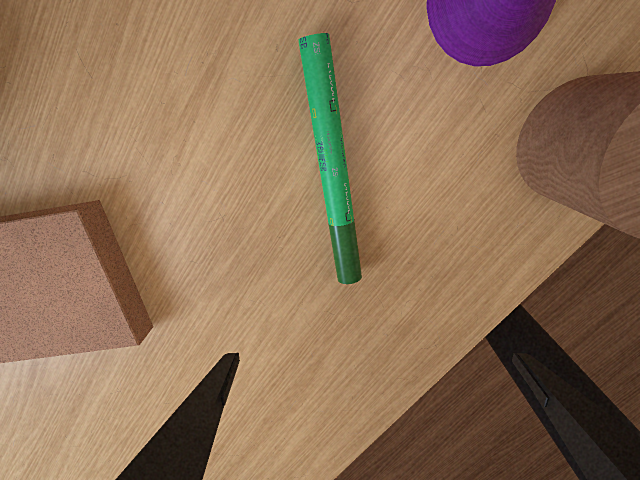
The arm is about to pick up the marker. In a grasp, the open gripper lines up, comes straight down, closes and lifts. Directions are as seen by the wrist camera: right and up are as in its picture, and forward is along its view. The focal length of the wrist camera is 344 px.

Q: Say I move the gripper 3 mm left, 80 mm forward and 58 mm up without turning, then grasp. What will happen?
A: It's held firmly, and lifts cleanly.

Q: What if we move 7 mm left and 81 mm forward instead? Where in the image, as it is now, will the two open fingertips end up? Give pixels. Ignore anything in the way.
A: (259, 312) and (427, 312)
